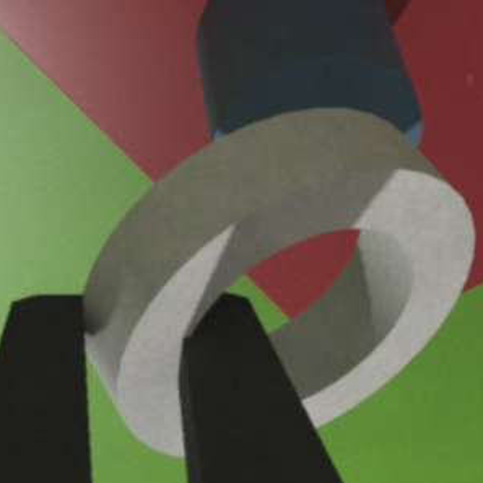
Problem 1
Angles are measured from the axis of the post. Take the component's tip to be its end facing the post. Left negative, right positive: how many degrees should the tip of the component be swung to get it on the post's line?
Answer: 19.4°

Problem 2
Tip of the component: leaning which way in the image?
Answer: Left

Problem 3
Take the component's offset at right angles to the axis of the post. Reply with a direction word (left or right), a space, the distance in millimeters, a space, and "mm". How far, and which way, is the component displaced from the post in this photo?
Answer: left 8.1 mm
